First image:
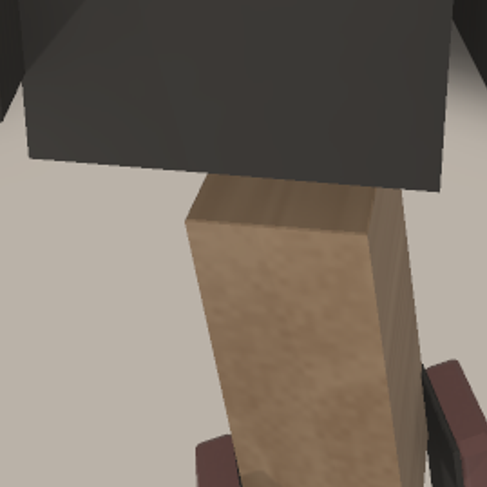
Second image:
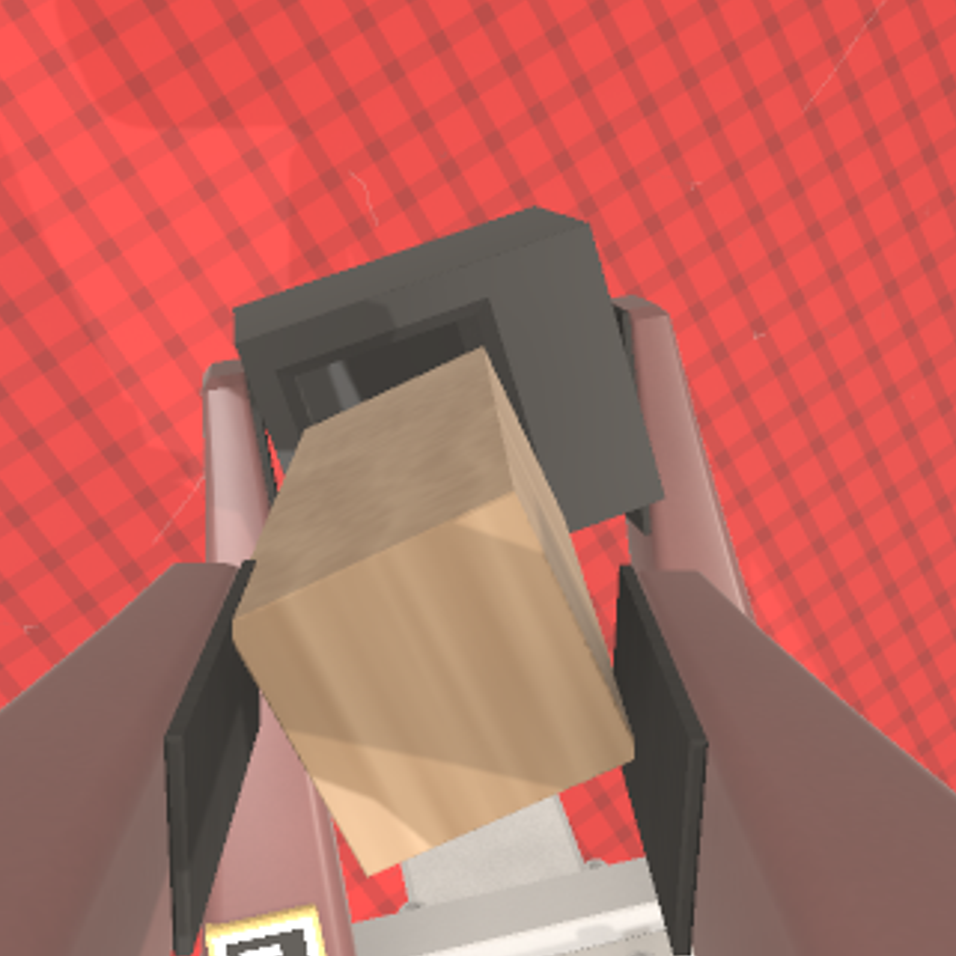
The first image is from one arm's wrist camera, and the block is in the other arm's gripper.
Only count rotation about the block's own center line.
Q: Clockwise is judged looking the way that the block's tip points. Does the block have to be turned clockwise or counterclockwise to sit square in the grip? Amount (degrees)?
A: clockwise, 27°
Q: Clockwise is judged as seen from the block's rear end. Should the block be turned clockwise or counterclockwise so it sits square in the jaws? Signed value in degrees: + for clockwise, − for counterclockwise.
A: 27
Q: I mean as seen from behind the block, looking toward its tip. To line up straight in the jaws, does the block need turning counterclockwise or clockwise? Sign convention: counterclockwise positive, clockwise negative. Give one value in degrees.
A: -27
